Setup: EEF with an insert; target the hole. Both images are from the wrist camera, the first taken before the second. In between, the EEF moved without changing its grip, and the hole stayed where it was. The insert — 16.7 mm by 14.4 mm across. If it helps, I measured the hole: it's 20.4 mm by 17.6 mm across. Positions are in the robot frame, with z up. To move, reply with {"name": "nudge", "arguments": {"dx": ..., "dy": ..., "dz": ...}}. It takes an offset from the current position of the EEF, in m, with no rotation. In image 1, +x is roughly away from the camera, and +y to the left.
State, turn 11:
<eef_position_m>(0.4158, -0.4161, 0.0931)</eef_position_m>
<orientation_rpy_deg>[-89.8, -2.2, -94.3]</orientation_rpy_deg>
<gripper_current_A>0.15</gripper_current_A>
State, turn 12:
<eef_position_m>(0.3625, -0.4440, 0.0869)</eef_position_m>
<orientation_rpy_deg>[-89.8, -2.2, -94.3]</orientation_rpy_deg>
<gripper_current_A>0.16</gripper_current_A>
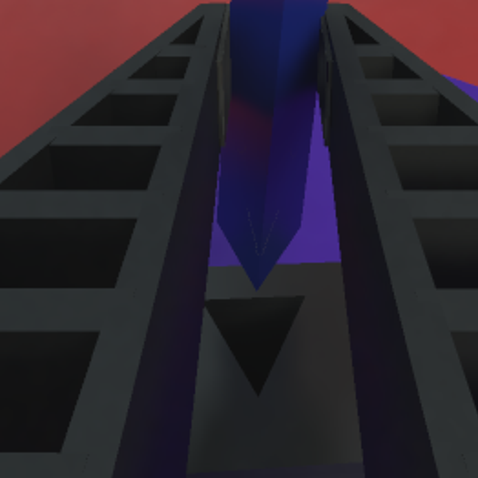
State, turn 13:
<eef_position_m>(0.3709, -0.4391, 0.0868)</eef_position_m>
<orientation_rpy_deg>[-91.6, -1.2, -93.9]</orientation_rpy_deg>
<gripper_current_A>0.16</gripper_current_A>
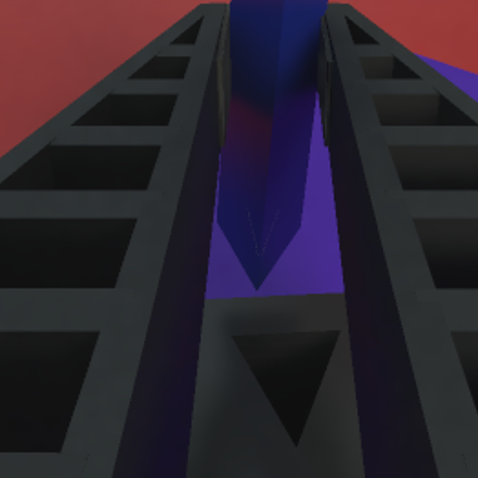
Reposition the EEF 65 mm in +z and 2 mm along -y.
{"name": "nudge", "arguments": {"dx": 0.0000, "dy": -0.0020, "dz": 0.0650}}
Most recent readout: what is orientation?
[-91.6, -1.2, -93.9]
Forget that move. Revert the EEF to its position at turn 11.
{"name": "nudge", "arguments": {"dx": 0.0449, "dy": 0.0230, "dz": 0.0063}}
